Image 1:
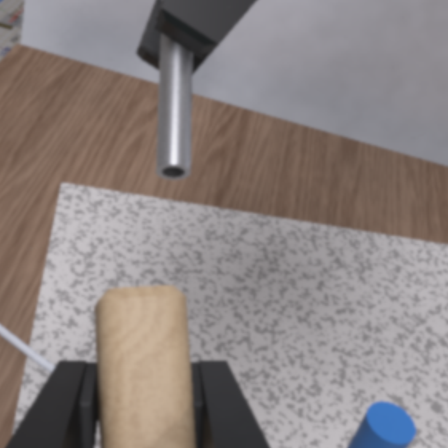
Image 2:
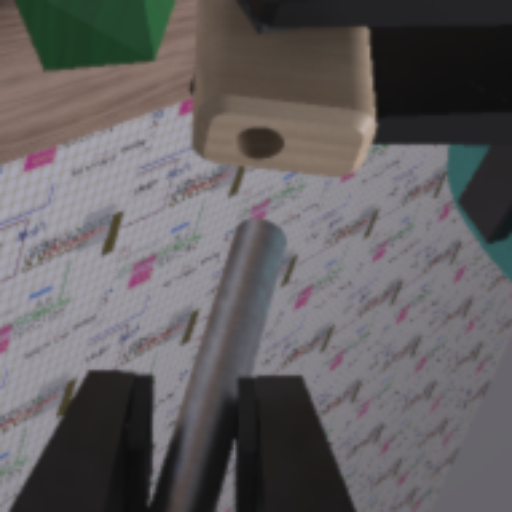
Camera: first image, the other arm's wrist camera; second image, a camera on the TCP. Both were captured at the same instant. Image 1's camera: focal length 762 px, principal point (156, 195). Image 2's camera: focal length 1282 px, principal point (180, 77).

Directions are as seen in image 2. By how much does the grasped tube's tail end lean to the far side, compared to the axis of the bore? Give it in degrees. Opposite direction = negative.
-8.8
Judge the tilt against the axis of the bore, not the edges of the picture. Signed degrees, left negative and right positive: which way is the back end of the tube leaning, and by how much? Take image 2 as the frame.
-11.7°
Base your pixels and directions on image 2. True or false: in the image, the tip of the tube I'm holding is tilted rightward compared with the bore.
True
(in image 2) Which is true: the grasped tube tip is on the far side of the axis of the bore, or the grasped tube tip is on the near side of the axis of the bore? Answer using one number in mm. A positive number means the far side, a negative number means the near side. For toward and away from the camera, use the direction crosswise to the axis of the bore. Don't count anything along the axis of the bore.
-8.1
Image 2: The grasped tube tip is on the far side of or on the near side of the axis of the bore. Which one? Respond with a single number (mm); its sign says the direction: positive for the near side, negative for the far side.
8.1
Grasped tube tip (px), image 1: (173, 172)
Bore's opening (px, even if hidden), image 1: (135, 293)
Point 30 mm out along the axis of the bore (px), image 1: (127, 127)
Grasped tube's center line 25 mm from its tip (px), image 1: (176, 58)
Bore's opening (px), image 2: (259, 143)
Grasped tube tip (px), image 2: (260, 237)
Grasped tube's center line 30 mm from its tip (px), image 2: (201, 443)
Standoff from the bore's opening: 21.7 mm
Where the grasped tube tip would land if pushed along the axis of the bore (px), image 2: (260, 103)
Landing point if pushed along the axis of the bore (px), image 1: (180, 291)
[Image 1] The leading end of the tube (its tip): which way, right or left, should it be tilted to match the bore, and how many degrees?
Right, 4.9°
